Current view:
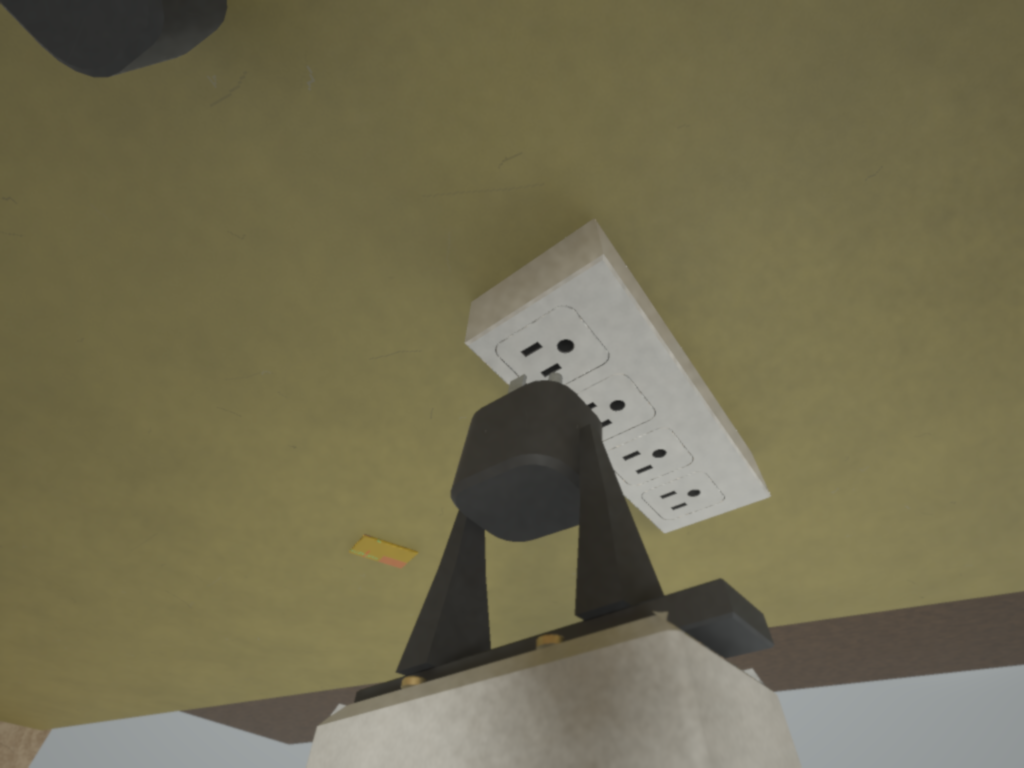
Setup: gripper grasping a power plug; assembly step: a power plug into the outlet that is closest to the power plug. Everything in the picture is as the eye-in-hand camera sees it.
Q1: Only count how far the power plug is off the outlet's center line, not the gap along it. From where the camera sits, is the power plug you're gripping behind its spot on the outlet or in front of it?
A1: In front
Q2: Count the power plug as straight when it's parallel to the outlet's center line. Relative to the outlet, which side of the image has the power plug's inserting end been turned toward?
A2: Right
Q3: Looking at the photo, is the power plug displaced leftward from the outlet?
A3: Yes
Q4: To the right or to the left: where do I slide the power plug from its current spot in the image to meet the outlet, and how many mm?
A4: To the right, 4.3 mm
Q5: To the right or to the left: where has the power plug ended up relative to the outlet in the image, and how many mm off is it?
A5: To the left, 4.3 mm
